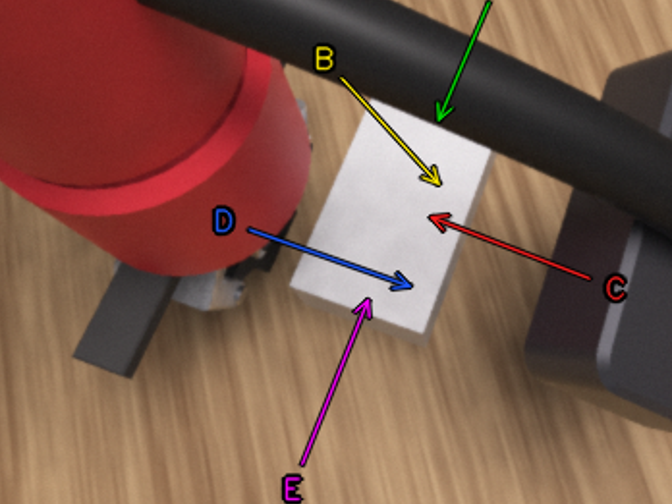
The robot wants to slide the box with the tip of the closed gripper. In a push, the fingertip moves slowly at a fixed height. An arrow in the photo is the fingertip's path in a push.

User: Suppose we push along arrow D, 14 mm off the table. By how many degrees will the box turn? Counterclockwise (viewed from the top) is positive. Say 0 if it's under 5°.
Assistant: 41
